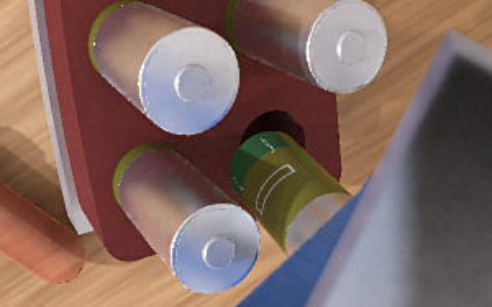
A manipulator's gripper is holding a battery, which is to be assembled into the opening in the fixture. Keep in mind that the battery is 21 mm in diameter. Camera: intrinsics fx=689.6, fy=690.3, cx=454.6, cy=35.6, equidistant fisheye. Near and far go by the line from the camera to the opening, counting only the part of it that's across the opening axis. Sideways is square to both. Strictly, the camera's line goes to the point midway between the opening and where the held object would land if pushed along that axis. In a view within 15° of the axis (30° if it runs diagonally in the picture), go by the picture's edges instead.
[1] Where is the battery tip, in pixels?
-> [264, 166]
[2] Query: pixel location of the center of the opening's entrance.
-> [272, 147]
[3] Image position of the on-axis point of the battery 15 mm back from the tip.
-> [290, 194]
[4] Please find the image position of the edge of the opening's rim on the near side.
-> [245, 128]
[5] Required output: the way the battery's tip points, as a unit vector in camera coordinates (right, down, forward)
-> [-0.63, -0.32, 0.71]
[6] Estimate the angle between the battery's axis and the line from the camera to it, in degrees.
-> 39
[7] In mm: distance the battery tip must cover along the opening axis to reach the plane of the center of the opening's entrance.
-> 9.7 mm
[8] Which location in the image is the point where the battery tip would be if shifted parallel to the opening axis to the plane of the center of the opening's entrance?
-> [248, 154]
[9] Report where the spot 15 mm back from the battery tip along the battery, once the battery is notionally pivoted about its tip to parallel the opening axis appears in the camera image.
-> [292, 185]
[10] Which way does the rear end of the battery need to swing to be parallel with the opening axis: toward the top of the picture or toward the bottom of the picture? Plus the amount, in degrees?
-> 9° up
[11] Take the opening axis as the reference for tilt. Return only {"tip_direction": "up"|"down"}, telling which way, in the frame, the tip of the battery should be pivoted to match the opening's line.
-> {"tip_direction": "down"}
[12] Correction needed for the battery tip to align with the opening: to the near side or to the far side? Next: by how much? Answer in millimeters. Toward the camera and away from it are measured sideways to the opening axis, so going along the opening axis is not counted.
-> 5.6 mm to the far side
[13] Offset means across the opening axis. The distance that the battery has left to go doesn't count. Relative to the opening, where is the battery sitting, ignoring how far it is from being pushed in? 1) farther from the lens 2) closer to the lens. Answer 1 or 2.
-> 2
